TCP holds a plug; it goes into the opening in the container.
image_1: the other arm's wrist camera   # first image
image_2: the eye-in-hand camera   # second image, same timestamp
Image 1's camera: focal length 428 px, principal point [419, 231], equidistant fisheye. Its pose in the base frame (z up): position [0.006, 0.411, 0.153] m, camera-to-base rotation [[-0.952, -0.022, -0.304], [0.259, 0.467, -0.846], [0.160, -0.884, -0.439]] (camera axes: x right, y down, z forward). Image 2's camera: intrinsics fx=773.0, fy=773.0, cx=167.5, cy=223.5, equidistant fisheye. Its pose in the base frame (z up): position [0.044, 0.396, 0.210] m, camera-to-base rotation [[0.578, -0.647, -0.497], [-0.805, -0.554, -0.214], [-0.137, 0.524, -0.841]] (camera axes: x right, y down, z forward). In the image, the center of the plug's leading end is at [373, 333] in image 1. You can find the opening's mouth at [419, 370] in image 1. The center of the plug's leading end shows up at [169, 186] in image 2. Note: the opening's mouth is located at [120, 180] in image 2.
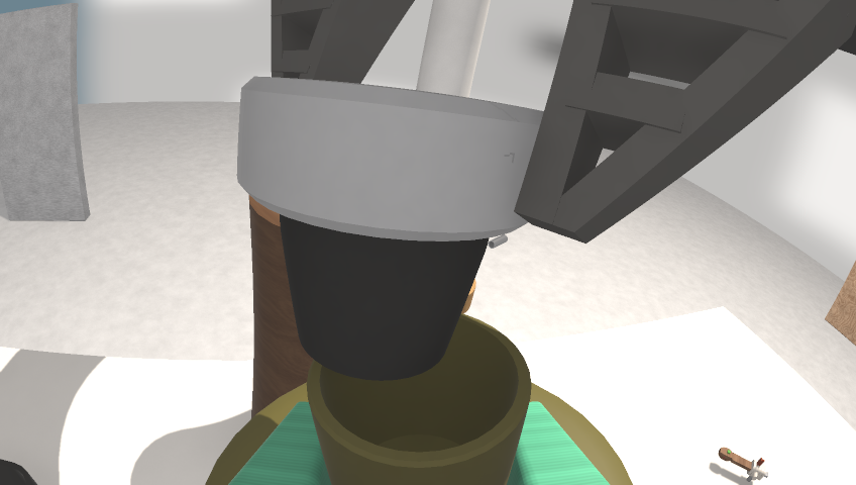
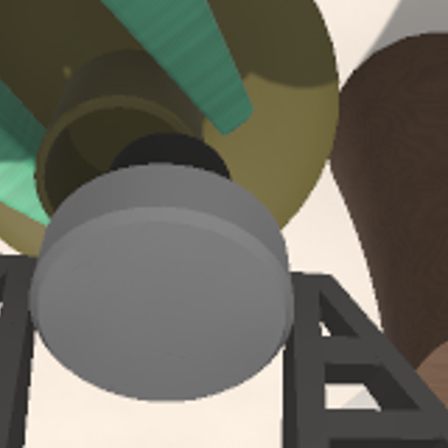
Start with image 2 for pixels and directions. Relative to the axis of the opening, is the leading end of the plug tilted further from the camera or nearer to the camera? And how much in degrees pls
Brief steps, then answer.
If it were straight, the plug would be seen about 24° from end-on
It's seen about 34° from end-on
Its back end leans 34 - 24 = 10° further from the camera, so its leading end points nearer to the camera
=> nearer, 10°
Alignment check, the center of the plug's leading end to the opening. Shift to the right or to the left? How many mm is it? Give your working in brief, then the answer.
Leading end at [169, 186], opening at [120, 180]
Gap along the axis ≈ 1.6 mm
Pushed straight in, it lands at [169, 181]
Its miss has a component of 49.0 px to the right
Scale that way ≈ 7.53 px/mm
Offset = 49.0 / 7.53 = 6.5 mm
=> left, 6.5 mm
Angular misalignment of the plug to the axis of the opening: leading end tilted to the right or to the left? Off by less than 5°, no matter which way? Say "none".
none
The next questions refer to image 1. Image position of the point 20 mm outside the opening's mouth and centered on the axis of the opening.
[419, 184]
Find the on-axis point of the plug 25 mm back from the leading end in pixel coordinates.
[400, 94]
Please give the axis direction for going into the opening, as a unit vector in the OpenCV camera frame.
[0.00, 0.90, 0.44]
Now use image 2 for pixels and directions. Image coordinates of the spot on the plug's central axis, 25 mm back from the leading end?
[160, 318]
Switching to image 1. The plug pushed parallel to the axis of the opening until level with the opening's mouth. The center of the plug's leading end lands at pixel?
[374, 344]
